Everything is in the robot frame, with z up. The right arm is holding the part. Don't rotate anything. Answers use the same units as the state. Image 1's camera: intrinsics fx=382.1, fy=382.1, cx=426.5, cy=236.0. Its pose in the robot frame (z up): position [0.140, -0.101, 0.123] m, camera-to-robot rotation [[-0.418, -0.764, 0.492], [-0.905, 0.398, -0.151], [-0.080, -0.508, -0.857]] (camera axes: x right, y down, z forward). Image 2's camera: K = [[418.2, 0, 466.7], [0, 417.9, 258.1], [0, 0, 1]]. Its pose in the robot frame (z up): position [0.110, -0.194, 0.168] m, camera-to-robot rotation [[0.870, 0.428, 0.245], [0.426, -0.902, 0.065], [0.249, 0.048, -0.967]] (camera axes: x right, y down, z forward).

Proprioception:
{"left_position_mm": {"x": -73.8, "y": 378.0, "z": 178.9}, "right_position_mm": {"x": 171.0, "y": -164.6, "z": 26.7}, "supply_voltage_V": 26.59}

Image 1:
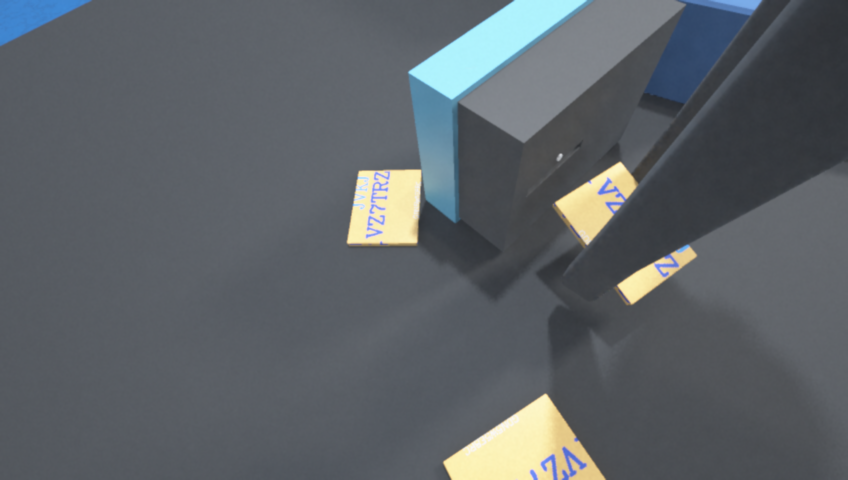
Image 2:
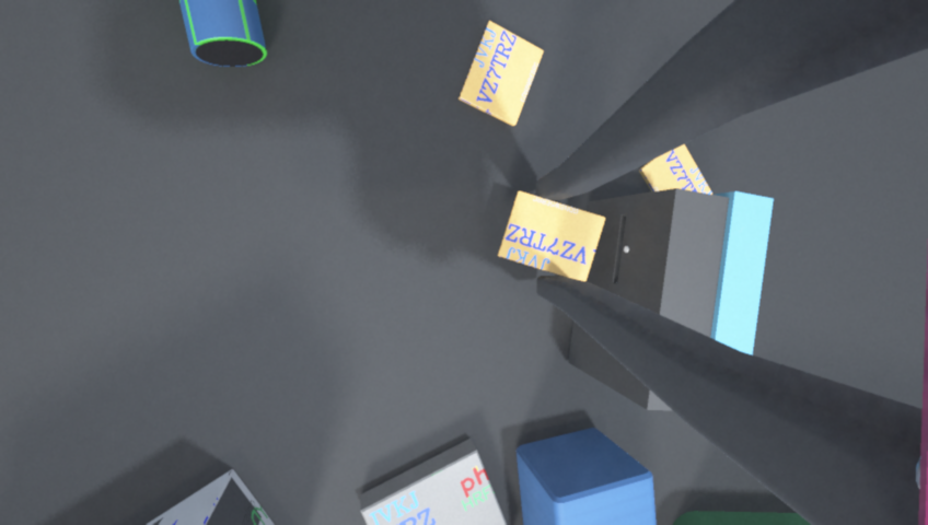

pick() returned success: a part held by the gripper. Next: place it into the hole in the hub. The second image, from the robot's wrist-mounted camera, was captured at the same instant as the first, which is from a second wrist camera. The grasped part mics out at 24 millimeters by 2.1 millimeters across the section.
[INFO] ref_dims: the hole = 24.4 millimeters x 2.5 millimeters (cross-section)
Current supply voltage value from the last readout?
26.59 V

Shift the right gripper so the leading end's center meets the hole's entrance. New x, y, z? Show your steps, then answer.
Now at {"x": 171.0, "y": -164.6, "z": 26.7}
Move by {"x": 8.4, "y": 4.6, "z": 0.6}
x: 171.0 + 8.4 = 179.4
y: -164.6 + 4.6 = -160.0
z: 26.7 + 0.6 = 27.3
Final answer: {"x": 179.4, "y": -160.0, "z": 27.3}

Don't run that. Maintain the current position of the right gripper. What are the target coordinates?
{"x": 171.0, "y": -164.6, "z": 26.7}
